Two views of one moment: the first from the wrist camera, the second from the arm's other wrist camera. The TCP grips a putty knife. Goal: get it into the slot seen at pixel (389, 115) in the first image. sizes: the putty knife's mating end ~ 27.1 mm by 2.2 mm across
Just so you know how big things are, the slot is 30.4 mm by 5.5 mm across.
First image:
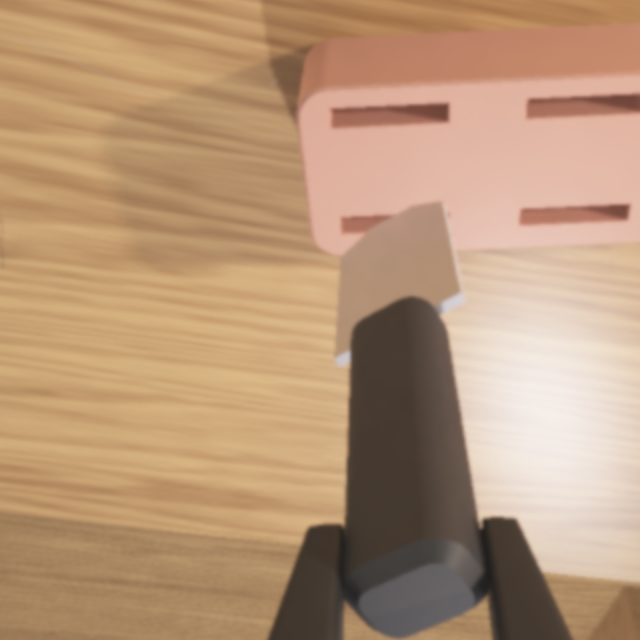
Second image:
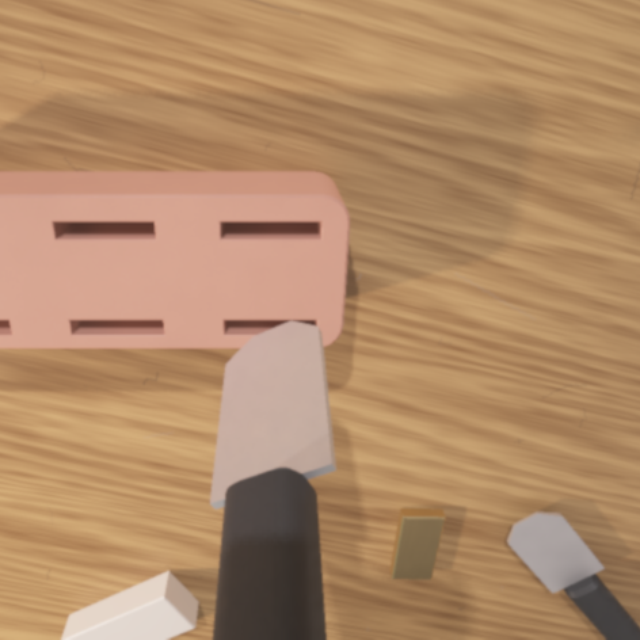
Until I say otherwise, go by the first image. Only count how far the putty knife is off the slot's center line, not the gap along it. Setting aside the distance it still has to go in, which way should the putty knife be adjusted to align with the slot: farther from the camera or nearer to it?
Nearer

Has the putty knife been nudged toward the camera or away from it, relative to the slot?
Away from it

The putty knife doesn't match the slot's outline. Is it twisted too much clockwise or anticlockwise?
anticlockwise

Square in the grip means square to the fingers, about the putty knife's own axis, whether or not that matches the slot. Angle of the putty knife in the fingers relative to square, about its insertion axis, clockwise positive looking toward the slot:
-28°

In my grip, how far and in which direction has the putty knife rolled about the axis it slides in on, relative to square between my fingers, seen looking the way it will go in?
28° counterclockwise

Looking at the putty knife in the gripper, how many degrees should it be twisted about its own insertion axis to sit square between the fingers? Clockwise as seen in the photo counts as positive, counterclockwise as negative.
28°

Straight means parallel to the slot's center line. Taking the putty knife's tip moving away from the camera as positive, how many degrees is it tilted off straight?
10°

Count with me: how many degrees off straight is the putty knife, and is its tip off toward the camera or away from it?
10 degrees, away from the camera.
